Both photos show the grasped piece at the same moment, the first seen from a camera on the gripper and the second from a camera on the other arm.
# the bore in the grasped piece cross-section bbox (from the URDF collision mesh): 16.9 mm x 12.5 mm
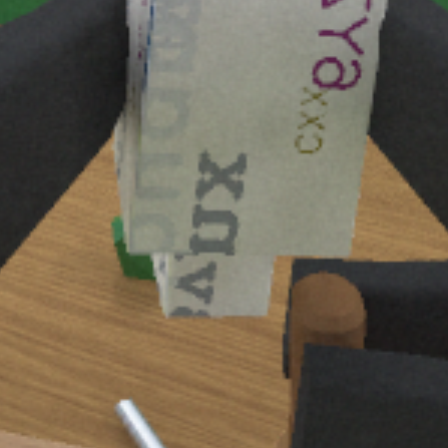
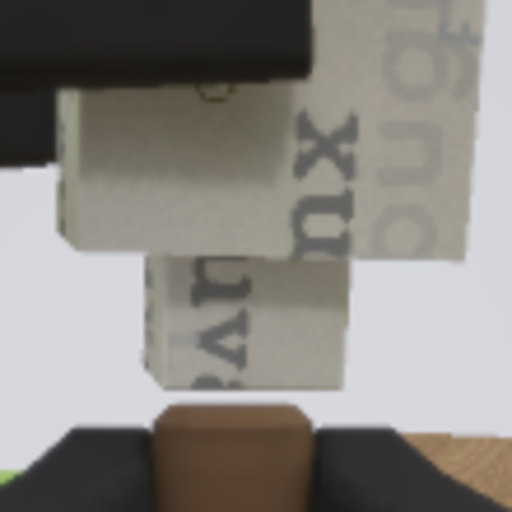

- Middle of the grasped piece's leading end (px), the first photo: (205, 282)
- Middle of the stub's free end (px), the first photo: (327, 293)
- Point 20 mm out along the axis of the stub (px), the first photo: (330, 174)
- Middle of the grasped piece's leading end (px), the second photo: (239, 378)
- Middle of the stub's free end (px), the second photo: (232, 405)
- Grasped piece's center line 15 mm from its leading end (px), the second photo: (245, 244)
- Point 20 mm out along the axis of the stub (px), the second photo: (232, 195)
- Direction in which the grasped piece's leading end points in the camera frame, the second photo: [-0.04, 0.98, 0.21]
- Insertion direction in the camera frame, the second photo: [0.00, 1.00, 0.10]
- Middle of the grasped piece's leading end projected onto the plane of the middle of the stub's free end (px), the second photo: (239, 391)
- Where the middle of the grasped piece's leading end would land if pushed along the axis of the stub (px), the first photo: (205, 290)
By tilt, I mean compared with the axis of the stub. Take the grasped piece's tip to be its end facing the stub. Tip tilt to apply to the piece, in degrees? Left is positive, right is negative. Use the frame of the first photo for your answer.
-7°
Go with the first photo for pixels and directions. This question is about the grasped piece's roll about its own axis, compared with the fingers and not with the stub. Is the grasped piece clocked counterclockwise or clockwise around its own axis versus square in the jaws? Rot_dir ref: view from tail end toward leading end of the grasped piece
Counterclockwise
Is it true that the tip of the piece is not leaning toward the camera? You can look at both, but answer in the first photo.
No
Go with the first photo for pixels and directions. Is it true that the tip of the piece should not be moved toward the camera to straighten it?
Yes
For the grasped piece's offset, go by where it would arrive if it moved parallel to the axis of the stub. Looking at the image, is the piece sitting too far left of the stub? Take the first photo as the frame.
Yes
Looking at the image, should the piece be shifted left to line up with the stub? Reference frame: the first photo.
No
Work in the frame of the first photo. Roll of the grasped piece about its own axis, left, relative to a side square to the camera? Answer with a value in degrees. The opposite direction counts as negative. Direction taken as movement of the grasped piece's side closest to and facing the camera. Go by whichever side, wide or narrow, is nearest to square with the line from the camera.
-13
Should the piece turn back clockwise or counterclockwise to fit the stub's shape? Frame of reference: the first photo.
clockwise
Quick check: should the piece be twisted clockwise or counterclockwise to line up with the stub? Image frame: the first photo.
clockwise
